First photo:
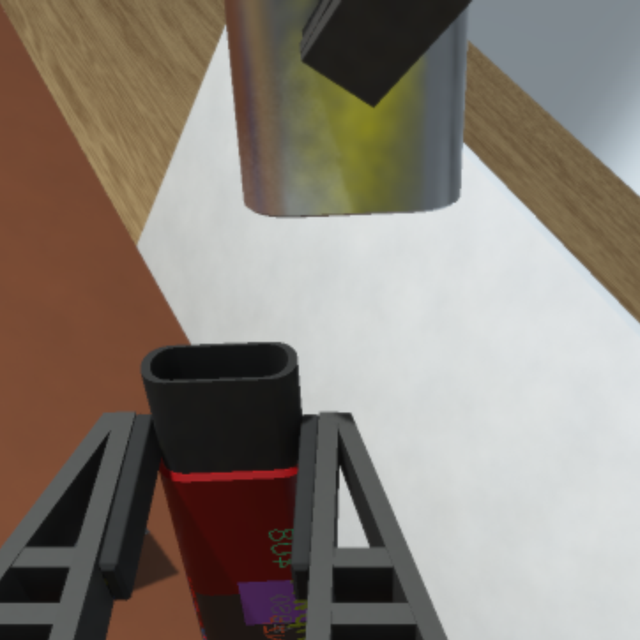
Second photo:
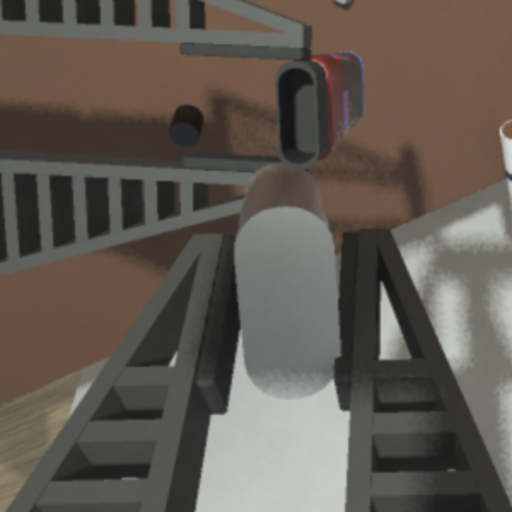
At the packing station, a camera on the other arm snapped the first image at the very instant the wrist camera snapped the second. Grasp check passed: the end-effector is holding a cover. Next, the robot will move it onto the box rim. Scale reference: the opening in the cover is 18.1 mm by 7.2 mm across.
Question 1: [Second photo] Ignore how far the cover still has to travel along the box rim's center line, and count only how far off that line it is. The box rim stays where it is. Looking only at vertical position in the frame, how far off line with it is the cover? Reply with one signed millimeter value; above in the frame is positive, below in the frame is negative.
-15.4 mm

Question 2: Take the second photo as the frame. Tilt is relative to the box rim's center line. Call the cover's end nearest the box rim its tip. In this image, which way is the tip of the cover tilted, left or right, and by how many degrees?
Left, 10 degrees

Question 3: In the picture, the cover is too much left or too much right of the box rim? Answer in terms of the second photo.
Too much right

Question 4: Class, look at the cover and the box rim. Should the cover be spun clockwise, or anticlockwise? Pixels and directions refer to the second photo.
clockwise

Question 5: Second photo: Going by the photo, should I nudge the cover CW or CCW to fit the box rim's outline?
Nudge it 2° CW.

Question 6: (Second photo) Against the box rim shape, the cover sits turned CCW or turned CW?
CCW
